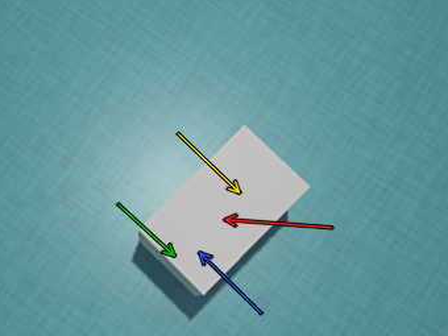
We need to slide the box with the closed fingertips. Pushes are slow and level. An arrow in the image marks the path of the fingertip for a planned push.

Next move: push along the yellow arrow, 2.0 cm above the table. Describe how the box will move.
It slides, and turns clockwise by about 35° (seen from above).
